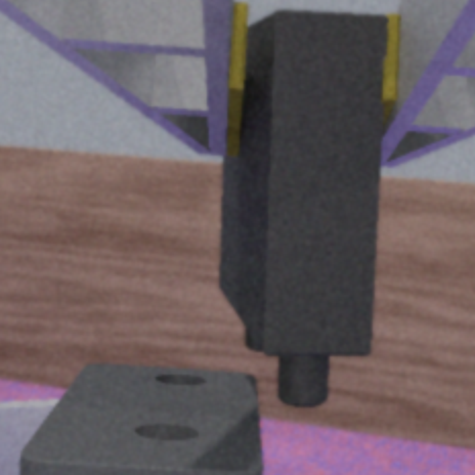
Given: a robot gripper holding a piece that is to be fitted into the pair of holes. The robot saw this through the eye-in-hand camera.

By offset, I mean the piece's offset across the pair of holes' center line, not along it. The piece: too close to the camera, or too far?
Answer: Too far
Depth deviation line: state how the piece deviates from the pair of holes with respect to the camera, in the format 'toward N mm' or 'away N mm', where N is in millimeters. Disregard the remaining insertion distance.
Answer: away 7.5 mm
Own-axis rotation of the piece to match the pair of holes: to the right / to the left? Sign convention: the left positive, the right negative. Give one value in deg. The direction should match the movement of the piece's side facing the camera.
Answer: +7.4
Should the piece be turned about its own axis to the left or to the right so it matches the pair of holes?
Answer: Left
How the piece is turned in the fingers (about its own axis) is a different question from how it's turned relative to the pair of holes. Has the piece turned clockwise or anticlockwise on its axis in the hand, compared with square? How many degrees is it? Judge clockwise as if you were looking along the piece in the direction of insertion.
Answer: Anticlockwise, 7.5 degrees
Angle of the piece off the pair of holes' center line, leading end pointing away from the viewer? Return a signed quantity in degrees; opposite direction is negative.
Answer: +2.4
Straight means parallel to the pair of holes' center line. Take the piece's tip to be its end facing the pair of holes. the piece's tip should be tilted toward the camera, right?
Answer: yes
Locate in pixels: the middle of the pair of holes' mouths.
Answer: [174, 403]
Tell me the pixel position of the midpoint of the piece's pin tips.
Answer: [281, 372]
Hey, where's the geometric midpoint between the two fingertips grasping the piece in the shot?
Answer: [298, 125]
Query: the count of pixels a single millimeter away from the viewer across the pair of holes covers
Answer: 1.8
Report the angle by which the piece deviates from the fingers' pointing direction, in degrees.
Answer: 71.1 degrees
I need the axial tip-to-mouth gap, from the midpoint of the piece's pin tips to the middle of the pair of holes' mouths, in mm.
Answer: 3.5 mm
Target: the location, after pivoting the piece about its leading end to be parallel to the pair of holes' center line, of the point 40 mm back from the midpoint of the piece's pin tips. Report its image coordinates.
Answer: [302, 80]
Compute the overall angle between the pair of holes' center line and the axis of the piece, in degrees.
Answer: 3.1 degrees
